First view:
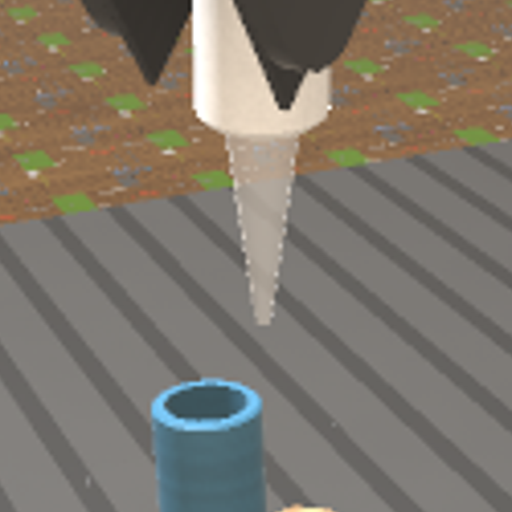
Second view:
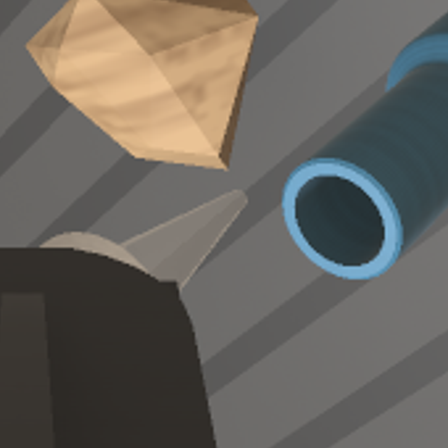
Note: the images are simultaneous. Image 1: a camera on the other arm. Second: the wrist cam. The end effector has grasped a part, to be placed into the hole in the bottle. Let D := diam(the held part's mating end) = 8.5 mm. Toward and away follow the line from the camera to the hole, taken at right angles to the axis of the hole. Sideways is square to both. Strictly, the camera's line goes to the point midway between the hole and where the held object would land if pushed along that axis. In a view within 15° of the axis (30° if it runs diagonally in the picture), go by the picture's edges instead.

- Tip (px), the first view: (263, 322)
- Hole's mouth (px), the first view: (206, 402)
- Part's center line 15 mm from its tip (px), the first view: (262, 203)
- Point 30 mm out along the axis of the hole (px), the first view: (190, 156)
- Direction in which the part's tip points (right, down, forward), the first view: [0.00, 0.80, 0.59]
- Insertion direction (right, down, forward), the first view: [0.03, 0.85, 0.53]
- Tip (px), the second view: (239, 197)
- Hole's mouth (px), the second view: (338, 220)
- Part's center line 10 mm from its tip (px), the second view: (189, 238)
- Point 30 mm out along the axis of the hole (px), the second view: (177, 370)
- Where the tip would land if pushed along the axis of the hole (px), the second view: (282, 162)
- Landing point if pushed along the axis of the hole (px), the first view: (266, 387)

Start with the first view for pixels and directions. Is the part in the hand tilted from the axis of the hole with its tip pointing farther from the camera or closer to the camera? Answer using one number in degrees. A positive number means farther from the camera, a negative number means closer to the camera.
4

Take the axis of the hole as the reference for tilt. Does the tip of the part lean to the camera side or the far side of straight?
It leans to the far side, by 4°.

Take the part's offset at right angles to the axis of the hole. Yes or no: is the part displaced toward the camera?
No

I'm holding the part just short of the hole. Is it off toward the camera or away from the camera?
It's off away from the camera.
